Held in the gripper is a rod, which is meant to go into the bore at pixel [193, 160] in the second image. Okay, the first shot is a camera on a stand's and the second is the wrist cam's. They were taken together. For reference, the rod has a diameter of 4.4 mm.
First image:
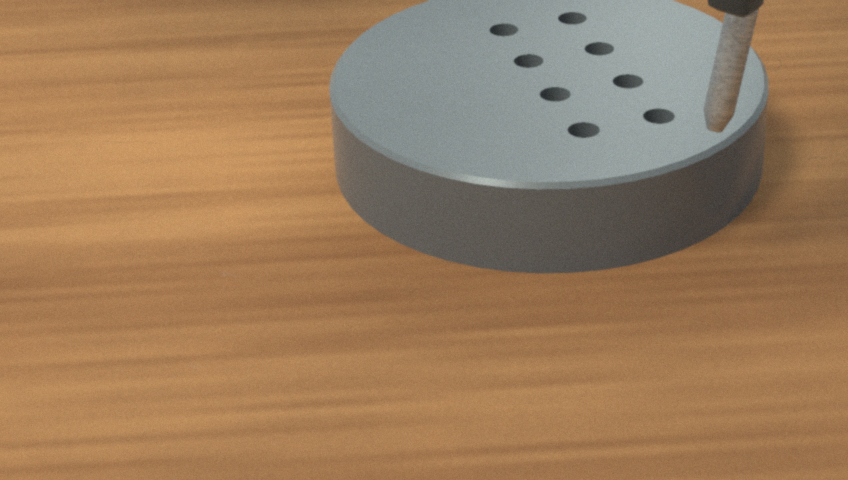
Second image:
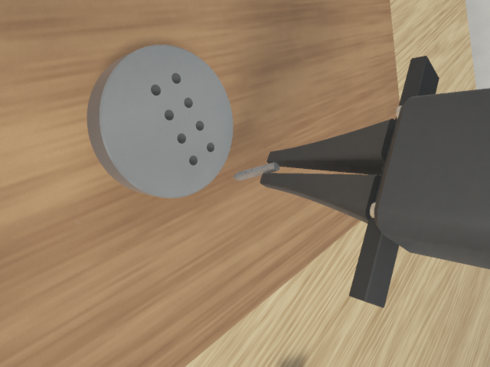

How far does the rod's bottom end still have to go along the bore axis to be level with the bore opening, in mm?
7.1 mm

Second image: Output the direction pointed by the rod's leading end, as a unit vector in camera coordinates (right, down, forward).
[-0.75, 0.19, 0.64]

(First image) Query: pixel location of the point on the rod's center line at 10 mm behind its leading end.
(729,63)

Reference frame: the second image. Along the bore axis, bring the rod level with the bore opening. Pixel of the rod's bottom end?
(226,176)

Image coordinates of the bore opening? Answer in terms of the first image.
(583,129)

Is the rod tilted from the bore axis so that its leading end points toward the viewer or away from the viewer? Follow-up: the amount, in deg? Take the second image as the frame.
7° toward

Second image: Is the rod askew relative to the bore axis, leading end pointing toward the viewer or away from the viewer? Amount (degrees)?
7° toward

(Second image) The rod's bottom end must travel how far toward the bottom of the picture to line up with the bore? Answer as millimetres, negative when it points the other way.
-7.1

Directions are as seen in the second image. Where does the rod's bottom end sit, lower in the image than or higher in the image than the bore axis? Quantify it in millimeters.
7.1 mm lower

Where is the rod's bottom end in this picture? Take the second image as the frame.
(234,177)

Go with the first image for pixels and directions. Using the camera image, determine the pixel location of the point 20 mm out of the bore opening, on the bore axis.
(585,10)

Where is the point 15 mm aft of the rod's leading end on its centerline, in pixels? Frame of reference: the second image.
(257,171)

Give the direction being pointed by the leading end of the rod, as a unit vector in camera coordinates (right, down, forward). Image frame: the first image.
[-0.16, 0.92, 0.35]

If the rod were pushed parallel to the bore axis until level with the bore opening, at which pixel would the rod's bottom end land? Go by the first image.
(712,172)

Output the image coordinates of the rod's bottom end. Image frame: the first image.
(714,129)

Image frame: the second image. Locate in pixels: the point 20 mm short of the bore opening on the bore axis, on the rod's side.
(218,161)

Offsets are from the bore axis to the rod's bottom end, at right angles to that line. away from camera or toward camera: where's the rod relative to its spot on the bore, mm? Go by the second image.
away from camera, 21.3 mm

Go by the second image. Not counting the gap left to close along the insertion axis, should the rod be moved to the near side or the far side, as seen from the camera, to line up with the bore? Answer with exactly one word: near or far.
near

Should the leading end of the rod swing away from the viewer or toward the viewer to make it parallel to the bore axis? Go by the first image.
Away

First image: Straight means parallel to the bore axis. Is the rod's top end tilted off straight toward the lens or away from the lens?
Away from the lens, 13 degrees.

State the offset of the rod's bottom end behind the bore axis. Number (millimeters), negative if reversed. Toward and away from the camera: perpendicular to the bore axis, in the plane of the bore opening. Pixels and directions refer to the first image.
-11.6

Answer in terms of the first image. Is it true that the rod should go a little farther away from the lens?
Yes
